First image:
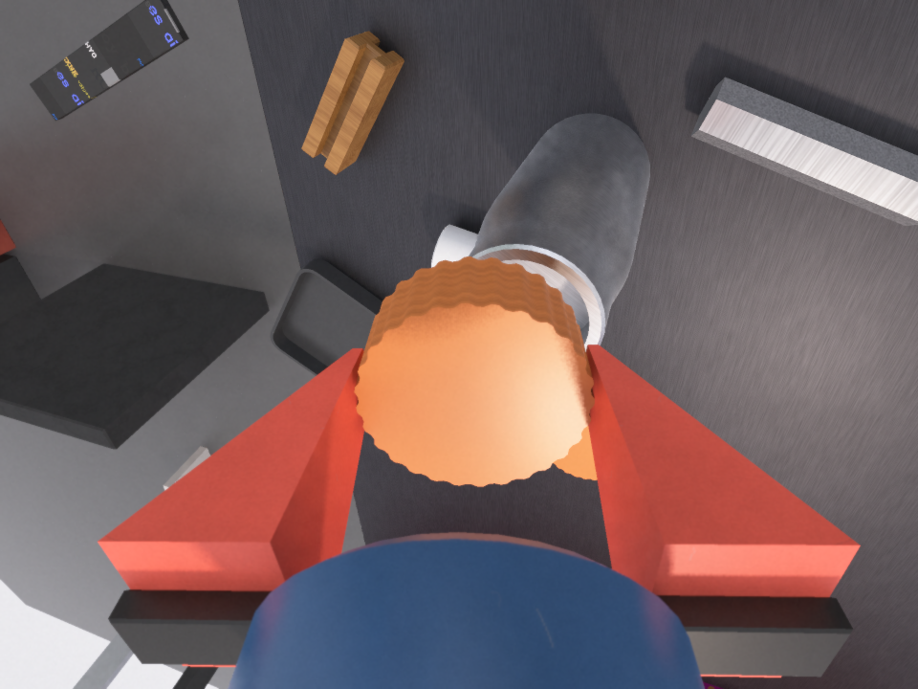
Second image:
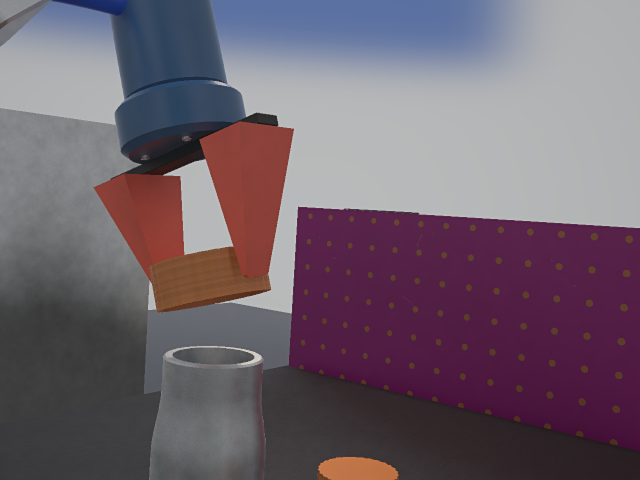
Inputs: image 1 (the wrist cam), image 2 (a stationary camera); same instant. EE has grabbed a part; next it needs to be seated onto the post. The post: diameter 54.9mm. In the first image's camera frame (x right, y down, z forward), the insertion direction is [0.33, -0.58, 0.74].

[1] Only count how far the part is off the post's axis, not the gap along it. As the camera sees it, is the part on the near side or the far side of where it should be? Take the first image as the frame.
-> the near side
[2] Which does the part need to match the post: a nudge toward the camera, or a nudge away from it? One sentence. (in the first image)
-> It needs a nudge away from the camera.
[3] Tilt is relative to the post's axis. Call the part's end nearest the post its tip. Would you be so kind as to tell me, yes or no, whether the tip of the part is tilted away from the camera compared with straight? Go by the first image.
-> Yes
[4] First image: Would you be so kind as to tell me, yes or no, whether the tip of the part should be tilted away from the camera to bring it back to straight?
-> No
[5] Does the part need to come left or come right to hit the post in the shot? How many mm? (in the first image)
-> Right, 8.9 mm
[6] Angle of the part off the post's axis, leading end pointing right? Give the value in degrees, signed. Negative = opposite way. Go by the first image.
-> -15.3
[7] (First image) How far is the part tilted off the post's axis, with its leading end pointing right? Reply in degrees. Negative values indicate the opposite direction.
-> -15.3
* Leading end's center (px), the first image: (475, 352)
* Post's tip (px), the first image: (522, 318)
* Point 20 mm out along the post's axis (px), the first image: (506, 353)
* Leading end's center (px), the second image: (214, 300)
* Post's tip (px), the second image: (213, 355)
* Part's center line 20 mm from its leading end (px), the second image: (208, 264)
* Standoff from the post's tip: 31.6 mm
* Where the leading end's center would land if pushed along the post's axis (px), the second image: (211, 359)
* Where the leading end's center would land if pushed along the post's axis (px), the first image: (504, 296)
